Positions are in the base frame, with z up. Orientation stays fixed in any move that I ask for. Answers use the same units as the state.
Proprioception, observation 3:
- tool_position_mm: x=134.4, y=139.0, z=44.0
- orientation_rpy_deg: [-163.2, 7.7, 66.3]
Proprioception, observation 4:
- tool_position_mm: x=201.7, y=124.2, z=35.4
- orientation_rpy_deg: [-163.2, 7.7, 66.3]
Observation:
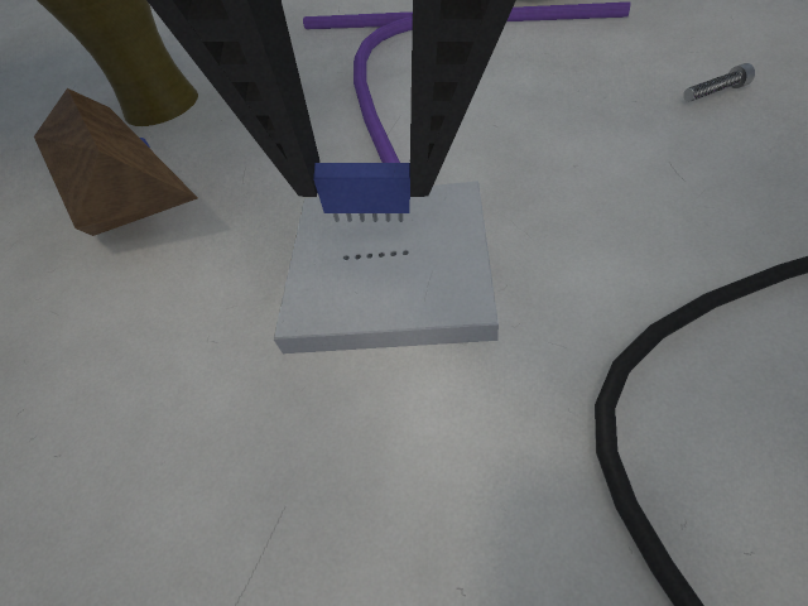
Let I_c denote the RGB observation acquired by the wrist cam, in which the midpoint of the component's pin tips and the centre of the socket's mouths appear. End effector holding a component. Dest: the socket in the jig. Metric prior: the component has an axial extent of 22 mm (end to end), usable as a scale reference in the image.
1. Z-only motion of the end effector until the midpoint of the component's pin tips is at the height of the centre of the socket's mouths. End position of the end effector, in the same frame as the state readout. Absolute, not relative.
x=201.7, y=124.2, z=23.9

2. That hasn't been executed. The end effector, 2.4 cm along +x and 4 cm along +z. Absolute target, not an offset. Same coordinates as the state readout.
x=225.7, y=124.2, z=75.4
